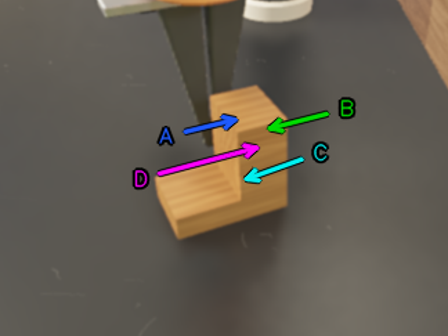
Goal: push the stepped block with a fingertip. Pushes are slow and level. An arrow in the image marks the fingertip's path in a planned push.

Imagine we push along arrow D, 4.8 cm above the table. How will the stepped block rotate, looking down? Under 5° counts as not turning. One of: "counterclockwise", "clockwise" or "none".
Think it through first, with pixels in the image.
The push goes from [159, 173] to [256, 147].
In the image, it goes mostly right.
The center of mass is at [236, 163]. Projected to the push's height, it's at [235, 138].
The push's line passes below the center of mass.
Pushing right, below the center of mass, turns it counterclockwise.
Answer: counterclockwise
